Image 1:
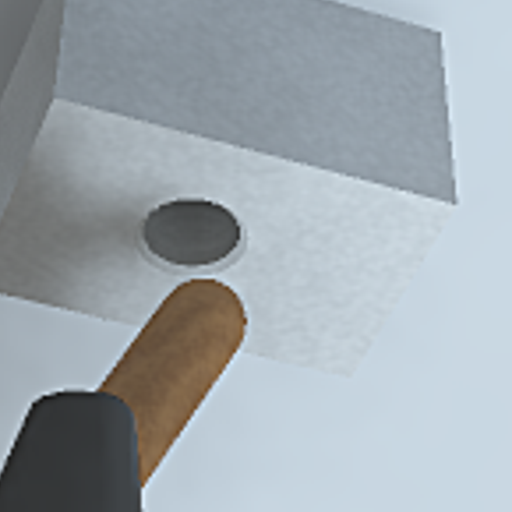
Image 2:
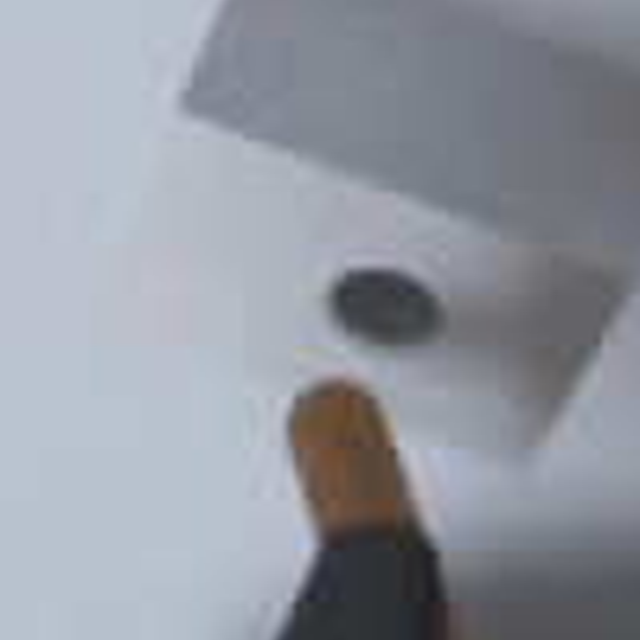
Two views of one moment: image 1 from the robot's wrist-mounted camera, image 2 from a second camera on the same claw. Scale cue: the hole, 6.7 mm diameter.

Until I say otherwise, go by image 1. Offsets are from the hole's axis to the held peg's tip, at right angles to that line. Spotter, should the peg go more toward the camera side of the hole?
No
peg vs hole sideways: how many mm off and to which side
2.2 mm, right
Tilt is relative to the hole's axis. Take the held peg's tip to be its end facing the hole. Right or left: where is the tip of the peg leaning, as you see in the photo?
right
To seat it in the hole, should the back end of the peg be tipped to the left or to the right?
right
